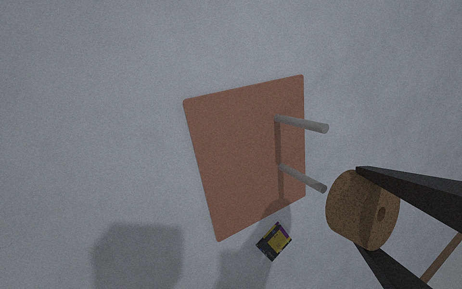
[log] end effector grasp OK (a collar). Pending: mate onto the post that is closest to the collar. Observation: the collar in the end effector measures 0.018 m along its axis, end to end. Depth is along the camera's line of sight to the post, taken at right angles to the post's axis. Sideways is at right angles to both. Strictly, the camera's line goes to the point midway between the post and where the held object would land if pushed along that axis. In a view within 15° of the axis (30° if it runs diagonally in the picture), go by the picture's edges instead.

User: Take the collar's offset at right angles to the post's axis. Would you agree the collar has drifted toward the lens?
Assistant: Yes

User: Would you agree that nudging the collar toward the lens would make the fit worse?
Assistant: Yes

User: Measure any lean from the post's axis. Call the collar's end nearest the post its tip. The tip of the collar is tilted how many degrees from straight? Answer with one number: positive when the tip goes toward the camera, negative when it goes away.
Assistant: -4°

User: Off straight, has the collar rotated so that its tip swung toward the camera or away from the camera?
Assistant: Away from the camera

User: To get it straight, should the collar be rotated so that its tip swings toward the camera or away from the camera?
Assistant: Toward the camera

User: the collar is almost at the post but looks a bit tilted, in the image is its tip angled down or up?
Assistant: its tip is angled down.

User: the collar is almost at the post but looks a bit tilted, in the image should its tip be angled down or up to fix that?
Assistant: its tip should be angled up.
